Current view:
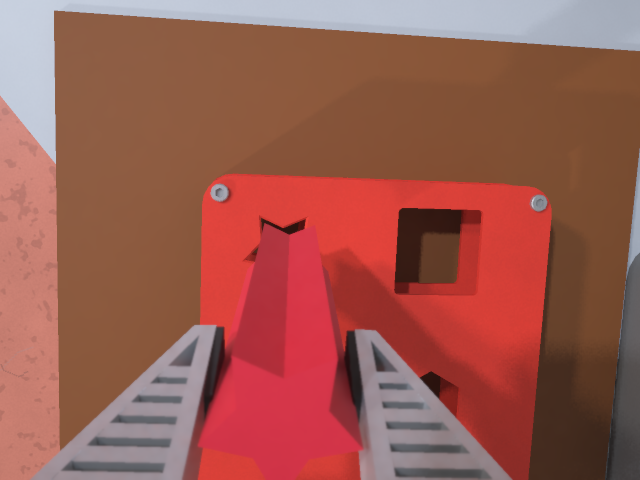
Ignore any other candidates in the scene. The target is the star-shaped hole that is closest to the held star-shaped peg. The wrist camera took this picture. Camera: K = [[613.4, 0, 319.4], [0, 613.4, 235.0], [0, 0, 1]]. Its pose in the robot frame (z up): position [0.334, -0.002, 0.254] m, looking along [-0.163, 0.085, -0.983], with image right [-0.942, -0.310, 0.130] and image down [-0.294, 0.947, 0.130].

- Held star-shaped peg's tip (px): (288, 257)
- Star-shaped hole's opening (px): (282, 249)
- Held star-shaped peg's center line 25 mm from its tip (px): (287, 282)
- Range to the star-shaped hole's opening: 20.0 cm
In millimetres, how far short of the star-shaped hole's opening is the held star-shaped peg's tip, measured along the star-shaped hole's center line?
Hard to tell when looking along the axis: about 9 to 30 mm. A look from the side would settle it.
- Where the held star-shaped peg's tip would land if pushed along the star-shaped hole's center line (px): (282, 244)
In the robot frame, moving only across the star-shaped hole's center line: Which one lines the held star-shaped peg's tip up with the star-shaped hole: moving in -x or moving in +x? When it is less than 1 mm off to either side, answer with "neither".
neither
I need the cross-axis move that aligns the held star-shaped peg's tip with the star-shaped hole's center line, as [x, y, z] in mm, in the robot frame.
[-0.5, 1.3, 0.0]
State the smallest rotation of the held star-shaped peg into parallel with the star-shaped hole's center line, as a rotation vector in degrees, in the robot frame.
[6, -3, 0]
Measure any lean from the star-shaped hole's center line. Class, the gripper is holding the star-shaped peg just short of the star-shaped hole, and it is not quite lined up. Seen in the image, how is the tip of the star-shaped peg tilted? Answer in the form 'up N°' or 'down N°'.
up 5°
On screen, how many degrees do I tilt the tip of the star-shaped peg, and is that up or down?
5°, down
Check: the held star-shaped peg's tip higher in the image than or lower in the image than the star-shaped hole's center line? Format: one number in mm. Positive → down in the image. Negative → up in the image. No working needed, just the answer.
-1.4
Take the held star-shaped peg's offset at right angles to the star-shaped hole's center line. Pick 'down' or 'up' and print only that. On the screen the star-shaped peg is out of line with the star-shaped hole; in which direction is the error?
up
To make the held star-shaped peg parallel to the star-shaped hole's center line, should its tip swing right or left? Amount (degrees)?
5 deg left
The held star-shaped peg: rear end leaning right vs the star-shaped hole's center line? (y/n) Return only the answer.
No
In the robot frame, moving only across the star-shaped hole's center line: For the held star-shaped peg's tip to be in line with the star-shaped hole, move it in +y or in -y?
+y
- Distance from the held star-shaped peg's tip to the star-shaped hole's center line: 1.4 mm
